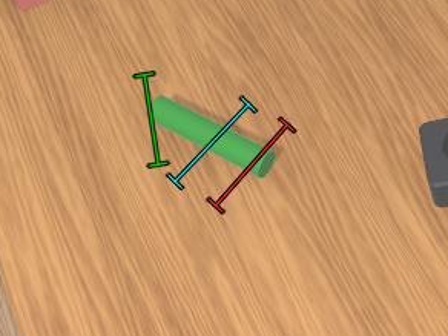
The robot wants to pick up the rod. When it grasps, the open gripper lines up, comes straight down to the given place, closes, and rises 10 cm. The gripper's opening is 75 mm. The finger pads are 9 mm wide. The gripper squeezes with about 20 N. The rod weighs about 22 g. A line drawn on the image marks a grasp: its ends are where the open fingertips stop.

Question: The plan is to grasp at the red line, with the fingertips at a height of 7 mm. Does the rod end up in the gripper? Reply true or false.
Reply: true
